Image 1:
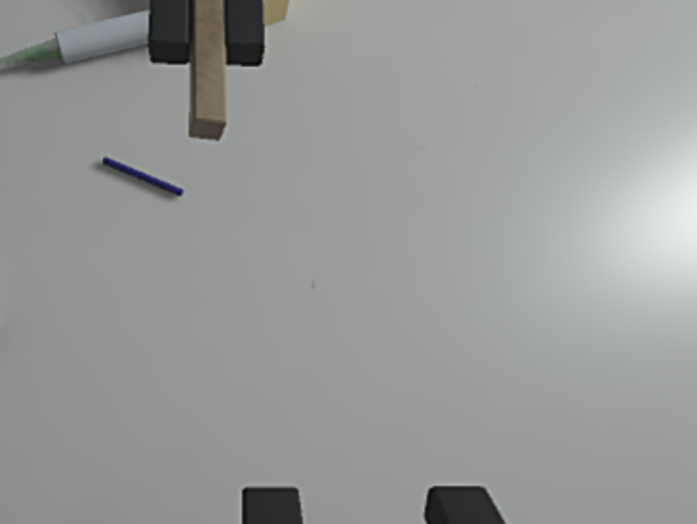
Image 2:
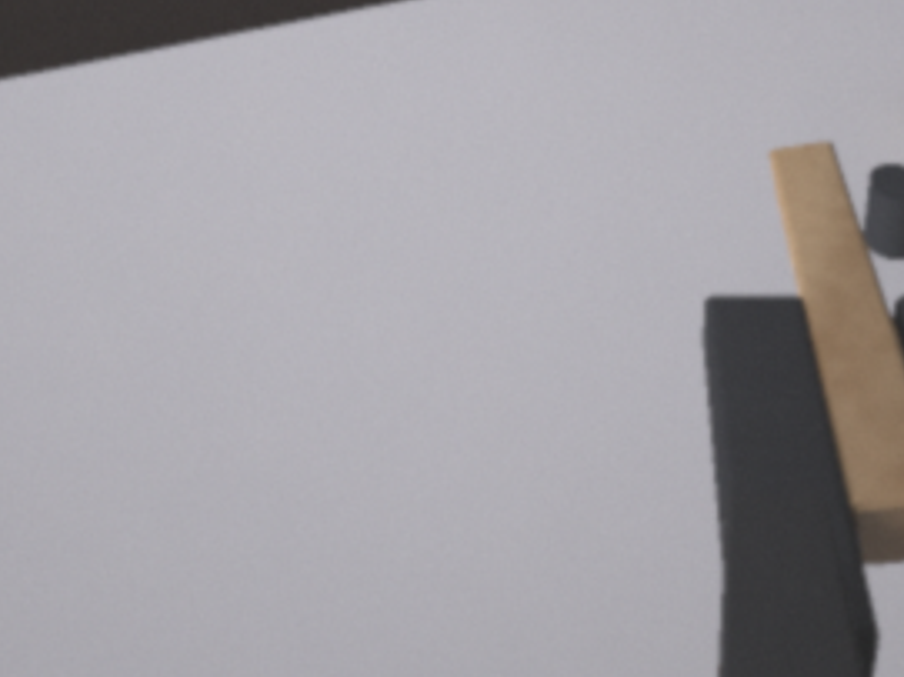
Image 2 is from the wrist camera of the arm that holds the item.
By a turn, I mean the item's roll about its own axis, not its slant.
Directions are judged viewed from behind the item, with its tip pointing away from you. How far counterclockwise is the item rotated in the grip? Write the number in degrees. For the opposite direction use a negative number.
10

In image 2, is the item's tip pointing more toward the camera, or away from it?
Away

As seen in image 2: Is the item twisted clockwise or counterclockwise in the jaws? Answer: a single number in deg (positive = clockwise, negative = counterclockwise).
-10

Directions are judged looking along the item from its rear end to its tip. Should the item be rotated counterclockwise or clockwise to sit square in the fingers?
Clockwise
